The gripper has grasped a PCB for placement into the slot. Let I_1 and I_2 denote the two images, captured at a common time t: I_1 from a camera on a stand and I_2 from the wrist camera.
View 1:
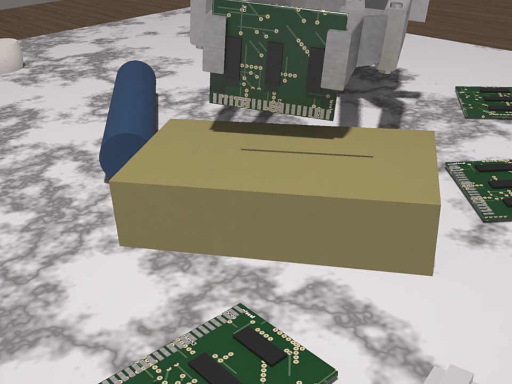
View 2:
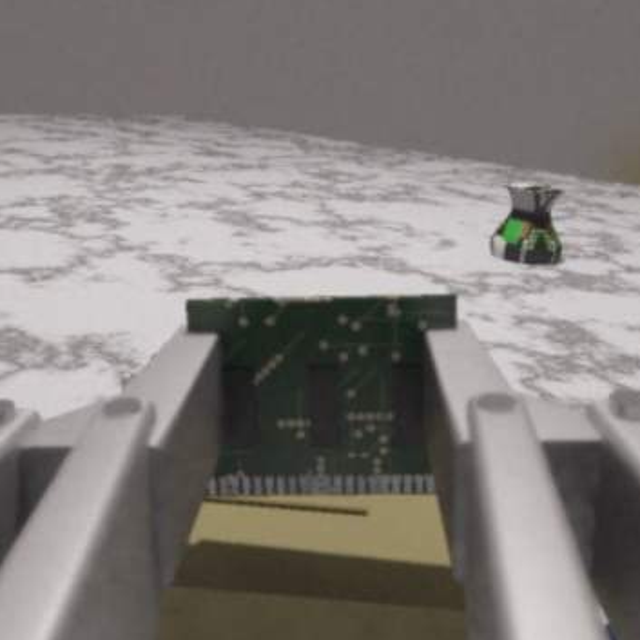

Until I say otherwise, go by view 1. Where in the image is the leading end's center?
[270, 111]
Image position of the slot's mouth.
[305, 152]
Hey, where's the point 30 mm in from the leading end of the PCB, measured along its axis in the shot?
[277, 24]
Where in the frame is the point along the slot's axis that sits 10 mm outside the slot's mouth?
[305, 124]
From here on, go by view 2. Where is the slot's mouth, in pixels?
[253, 502]
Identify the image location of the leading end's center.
[327, 493]
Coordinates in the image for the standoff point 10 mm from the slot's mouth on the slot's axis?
[255, 456]
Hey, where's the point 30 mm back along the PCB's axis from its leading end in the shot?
[322, 332]
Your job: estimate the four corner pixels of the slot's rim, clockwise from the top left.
[140, 490], [367, 509], [367, 515], [137, 495]
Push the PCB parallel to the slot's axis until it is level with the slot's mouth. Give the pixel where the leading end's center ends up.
[322, 542]
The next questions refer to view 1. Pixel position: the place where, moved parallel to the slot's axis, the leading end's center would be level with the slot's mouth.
[271, 138]
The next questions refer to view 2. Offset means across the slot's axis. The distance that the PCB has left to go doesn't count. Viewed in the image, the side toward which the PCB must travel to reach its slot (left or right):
Left
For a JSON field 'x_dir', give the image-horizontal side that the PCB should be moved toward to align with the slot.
left
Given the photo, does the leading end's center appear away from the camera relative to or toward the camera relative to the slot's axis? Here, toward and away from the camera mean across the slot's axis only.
Toward
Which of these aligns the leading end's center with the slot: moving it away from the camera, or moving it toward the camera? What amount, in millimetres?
Away, 11.2 mm
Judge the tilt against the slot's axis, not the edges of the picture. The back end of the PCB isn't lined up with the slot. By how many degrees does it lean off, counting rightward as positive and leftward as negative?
-6°
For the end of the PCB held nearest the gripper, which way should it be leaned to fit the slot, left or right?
right
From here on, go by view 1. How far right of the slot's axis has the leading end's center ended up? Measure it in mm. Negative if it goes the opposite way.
-11.8
